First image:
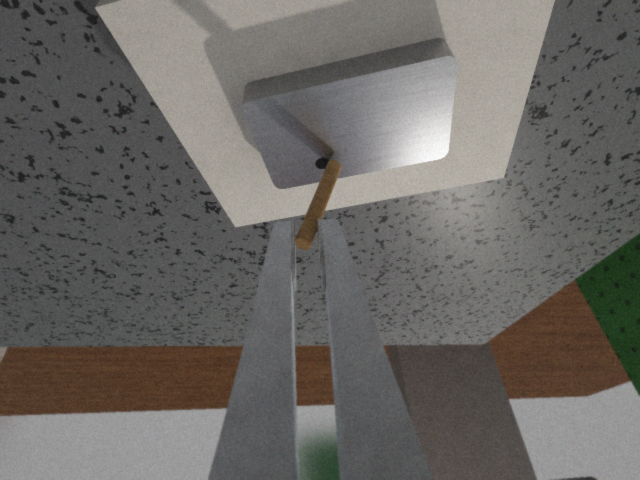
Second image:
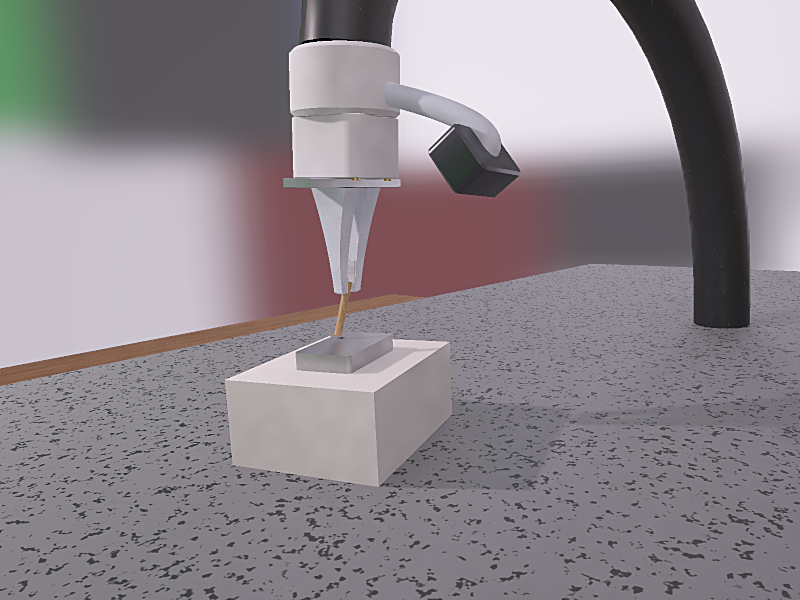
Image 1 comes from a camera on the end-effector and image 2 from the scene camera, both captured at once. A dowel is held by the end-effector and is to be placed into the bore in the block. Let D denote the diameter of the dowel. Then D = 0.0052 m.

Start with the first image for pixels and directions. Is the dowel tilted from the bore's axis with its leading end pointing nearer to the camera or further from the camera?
further

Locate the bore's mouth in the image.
(322, 163)

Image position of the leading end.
(334, 165)

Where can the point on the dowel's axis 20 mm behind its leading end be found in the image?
(318, 204)

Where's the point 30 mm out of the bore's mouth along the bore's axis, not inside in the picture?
(329, 227)

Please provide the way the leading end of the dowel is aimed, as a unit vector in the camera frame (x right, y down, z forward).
[0.28, -0.75, 0.60]

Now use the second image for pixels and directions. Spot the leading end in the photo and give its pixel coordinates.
(337, 335)

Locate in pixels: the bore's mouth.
(341, 338)

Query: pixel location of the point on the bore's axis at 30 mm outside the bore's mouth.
(338, 294)

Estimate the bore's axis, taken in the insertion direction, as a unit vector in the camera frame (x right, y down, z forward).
[0.05, 0.99, 0.15]

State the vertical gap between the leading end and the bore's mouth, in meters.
0.0024

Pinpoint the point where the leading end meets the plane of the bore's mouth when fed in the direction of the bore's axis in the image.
(338, 339)

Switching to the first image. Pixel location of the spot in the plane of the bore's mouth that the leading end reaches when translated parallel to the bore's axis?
(333, 161)

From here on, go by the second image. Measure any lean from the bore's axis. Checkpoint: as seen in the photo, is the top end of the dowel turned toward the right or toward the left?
right

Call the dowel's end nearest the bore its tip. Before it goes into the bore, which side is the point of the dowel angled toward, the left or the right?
It's angled toward the left.
